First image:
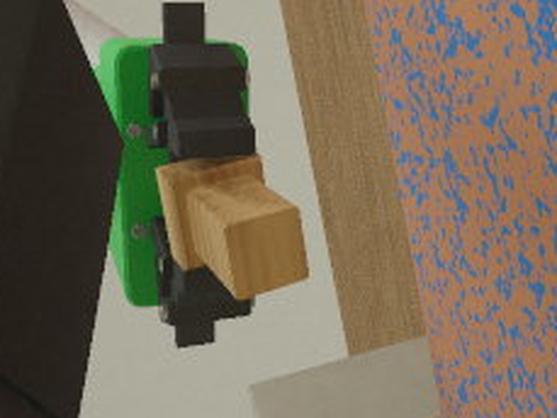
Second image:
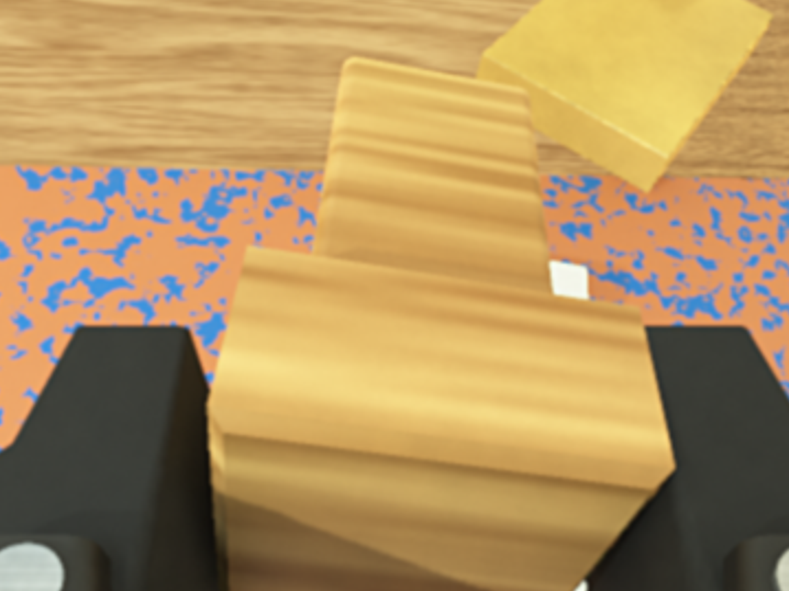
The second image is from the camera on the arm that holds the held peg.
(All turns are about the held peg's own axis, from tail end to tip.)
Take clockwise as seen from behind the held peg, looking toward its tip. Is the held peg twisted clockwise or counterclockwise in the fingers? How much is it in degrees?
9 deg clockwise
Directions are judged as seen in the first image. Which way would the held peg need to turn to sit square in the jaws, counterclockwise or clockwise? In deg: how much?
9 deg clockwise
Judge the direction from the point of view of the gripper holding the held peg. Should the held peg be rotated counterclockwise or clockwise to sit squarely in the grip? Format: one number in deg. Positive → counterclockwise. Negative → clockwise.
9
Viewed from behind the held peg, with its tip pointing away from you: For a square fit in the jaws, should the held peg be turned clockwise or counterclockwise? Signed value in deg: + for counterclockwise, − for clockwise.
9
